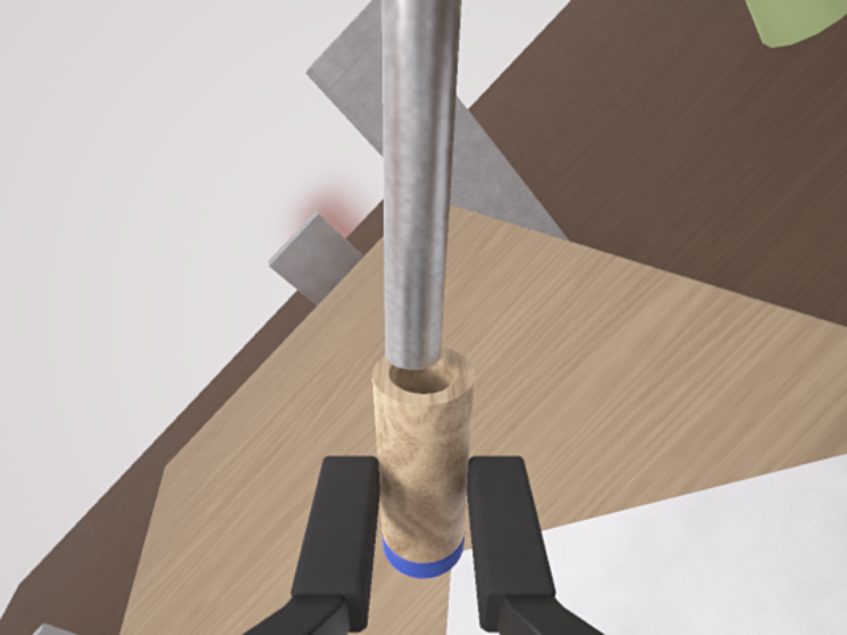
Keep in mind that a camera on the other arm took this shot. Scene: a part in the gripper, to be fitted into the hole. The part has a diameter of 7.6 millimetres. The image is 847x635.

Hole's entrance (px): (423, 372)
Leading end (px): (413, 353)

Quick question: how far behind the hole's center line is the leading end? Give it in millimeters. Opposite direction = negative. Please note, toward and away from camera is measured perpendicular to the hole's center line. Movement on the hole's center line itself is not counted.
1
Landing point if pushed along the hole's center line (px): (413, 369)

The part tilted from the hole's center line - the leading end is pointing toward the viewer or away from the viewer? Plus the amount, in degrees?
0.4° away
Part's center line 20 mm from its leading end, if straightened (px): (411, 208)
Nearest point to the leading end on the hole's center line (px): (423, 356)

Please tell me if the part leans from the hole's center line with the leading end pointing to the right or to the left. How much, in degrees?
1.7° left

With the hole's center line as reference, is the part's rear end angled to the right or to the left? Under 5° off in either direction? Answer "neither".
neither
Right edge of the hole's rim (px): (452, 372)
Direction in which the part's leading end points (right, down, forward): [-0.03, 0.87, 0.50]
